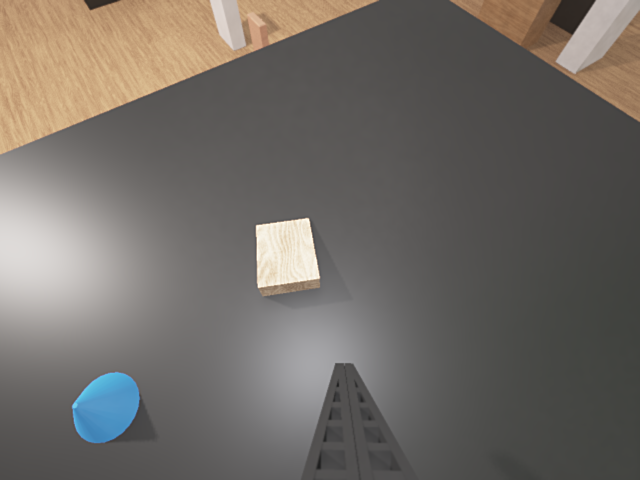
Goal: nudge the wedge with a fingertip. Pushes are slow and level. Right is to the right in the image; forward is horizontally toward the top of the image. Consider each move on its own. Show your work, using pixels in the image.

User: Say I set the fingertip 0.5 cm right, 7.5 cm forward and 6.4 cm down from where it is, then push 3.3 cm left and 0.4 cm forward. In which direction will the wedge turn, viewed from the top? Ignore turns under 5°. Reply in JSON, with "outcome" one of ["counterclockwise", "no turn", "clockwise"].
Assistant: Center of mass: [287, 261]
Path: [342, 274] to [300, 270]
Looking along the push, its line passes 0.9 cm left of the center of mass.
Pushing on the left turns it clockwise.
Answer: {"outcome": "clockwise"}

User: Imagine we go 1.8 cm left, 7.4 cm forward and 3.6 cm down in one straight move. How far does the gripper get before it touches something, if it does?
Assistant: Path of the gripper's tip: [344, 367] to [312, 261]
Height above the table: 7.9 cm to 4.3 cm
Nothing is in the way.
Answer: All the way

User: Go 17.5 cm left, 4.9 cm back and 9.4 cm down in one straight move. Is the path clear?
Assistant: Path of the gripper's tip: [344, 367] to [86, 459]
Height above the table: 7.9 cm to -1.6 cm
After 16.9 cm, a finger hits the table at [126, 450].
Answer: No.

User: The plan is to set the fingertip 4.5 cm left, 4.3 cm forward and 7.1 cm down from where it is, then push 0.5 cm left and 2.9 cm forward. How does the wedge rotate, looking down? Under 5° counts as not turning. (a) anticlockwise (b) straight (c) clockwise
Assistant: Center of mass: [287, 261]
Path: [276, 317] to [273, 281]
Looking along the push, its line passes 1.3 cm left of the center of mass.
Pushing on the left turns it clockwise.
Answer: c

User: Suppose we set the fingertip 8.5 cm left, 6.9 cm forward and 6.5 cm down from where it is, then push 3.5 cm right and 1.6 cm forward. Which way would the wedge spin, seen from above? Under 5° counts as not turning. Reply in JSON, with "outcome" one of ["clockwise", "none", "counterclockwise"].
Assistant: Center of mass: [287, 261]
Path: [226, 282] to [272, 263]
The line of the push goes through the center of mass.
That leaves almost no lever to turn it.
Answer: {"outcome": "none"}
